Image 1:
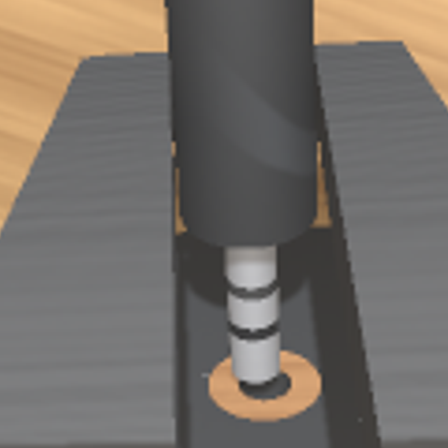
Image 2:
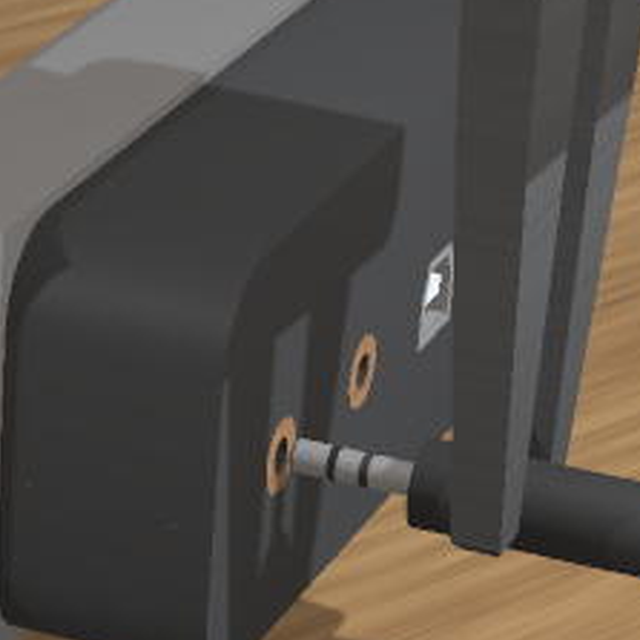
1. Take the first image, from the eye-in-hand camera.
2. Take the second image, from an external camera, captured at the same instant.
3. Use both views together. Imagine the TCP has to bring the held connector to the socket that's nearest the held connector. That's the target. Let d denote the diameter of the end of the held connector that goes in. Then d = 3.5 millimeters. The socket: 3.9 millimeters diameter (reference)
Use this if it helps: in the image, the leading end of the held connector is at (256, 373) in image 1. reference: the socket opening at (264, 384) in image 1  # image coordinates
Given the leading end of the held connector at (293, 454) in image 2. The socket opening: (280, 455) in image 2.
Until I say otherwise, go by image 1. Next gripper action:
Move the held connector 0.6 mm to the right. Then push it straight in.

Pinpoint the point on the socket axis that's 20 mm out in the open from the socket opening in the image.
(257, 147)

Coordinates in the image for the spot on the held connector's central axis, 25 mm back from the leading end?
(242, 68)

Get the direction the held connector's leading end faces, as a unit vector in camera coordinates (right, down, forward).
[0.07, 0.86, 0.51]

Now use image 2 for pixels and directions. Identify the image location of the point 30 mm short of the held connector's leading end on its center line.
(571, 514)

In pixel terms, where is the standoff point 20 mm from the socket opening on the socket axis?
(463, 496)

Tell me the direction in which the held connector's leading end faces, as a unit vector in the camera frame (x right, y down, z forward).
[-0.92, -0.22, 0.31]

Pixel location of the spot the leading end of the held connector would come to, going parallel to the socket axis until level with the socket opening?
(282, 451)

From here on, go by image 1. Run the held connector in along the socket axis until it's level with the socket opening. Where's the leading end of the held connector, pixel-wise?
(256, 386)
